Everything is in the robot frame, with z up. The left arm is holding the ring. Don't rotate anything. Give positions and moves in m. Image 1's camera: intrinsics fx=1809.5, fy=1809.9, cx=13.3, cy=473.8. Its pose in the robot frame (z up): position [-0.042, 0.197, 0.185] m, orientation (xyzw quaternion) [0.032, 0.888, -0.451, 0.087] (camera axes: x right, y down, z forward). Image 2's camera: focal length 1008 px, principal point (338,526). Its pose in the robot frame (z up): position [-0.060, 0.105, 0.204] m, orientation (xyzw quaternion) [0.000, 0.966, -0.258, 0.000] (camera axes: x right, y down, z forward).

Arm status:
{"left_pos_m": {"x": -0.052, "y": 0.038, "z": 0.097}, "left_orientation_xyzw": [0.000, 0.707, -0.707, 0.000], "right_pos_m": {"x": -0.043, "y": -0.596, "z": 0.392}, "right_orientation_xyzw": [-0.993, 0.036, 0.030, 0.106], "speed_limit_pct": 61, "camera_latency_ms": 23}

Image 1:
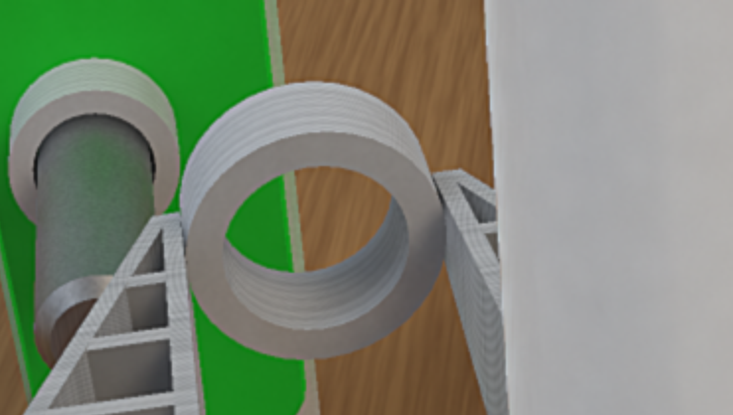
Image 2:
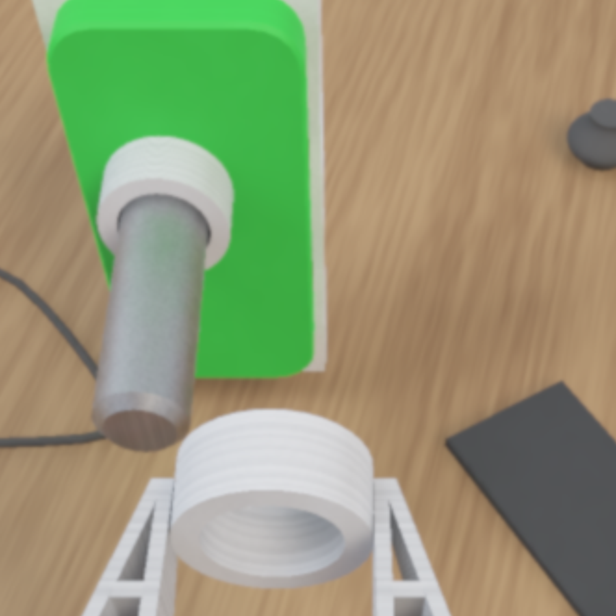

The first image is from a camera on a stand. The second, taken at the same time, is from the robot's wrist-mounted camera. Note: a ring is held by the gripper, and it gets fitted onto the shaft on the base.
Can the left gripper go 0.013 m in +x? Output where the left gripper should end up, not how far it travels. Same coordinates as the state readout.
{"x": -0.039, "y": 0.038, "z": 0.097}
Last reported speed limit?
61%
